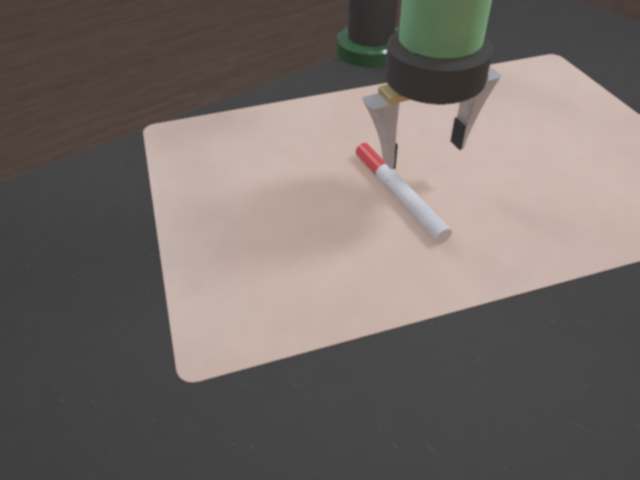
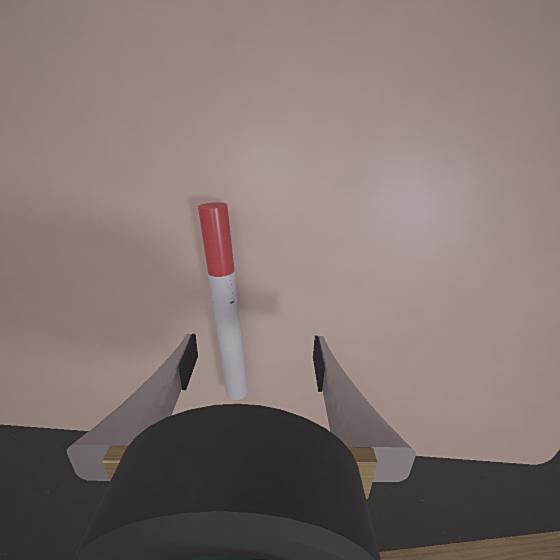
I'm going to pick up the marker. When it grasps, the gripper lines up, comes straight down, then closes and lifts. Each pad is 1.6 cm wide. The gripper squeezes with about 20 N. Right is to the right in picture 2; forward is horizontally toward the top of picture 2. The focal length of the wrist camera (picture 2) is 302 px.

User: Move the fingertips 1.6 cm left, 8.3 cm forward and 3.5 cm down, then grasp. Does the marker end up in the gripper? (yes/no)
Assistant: no
